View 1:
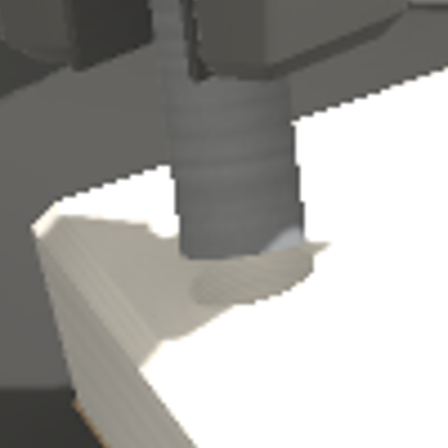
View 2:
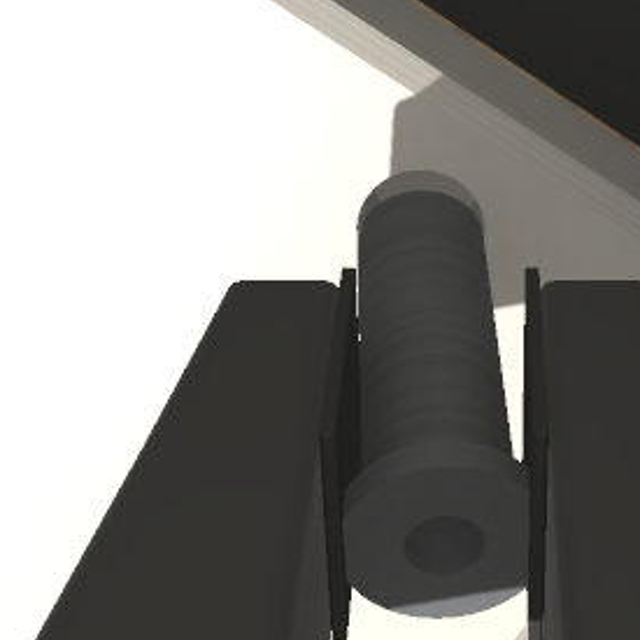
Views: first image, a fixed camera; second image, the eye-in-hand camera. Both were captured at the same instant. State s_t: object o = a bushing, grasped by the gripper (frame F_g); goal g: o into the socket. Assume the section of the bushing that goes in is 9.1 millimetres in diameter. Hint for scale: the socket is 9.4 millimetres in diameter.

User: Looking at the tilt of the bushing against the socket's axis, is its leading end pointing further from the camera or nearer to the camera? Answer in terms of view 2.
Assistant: nearer

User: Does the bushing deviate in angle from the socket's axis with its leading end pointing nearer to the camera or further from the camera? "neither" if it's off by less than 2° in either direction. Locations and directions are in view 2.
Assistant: nearer

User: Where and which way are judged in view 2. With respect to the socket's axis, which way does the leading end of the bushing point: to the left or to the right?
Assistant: left
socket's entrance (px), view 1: (252, 277)
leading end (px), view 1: (244, 247)
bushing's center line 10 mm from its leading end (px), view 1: (227, 107)
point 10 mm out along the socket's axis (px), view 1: (220, 150)
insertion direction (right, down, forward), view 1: [0.27, 0.84, 0.47]
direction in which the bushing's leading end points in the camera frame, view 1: [0.14, 0.96, 0.26]
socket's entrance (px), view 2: (420, 231)
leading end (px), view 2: (420, 243)
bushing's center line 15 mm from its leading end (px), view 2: (431, 382)
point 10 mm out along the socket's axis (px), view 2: (415, 284)
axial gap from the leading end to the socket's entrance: 2.4 mm
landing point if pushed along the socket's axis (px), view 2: (421, 230)
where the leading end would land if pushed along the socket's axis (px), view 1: (252, 277)

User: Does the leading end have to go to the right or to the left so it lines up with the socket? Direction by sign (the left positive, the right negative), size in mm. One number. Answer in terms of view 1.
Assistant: 0.0
